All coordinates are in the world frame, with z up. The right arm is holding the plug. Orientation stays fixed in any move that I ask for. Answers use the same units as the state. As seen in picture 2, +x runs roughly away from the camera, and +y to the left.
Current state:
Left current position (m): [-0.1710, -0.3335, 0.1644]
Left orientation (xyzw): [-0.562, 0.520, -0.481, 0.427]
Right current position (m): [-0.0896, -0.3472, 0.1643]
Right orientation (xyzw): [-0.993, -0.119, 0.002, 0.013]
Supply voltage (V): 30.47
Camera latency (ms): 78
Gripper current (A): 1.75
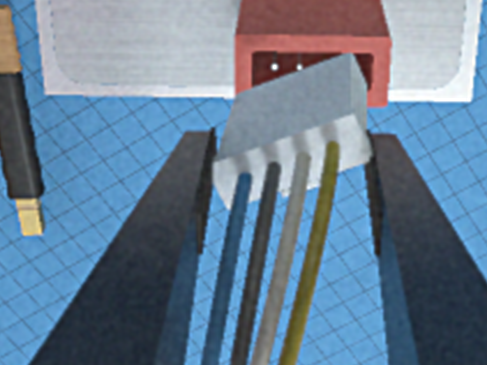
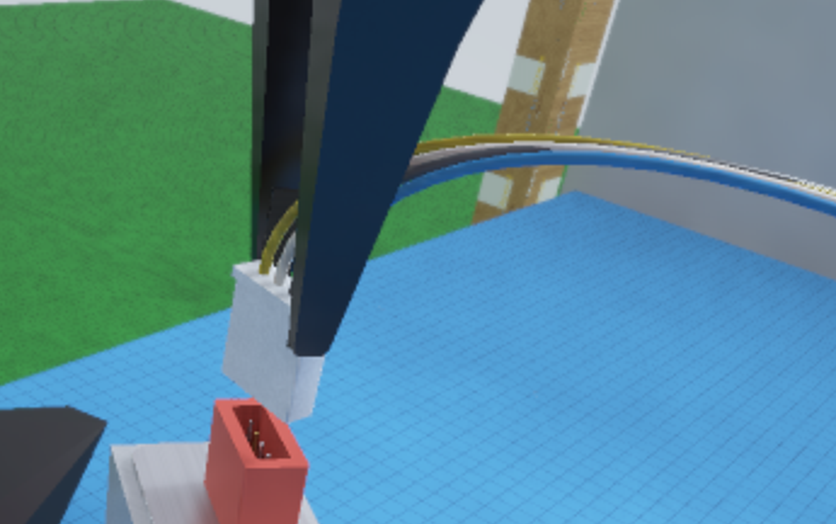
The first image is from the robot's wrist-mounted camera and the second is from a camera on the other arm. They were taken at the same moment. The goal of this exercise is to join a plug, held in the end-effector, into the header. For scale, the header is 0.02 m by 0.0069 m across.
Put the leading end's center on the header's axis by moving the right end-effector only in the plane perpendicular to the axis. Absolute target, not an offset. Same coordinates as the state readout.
[-0.0875, -0.3476, 0.1643]
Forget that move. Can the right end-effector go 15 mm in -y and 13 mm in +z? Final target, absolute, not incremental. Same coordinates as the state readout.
[-0.0896, -0.3622, 0.1773]
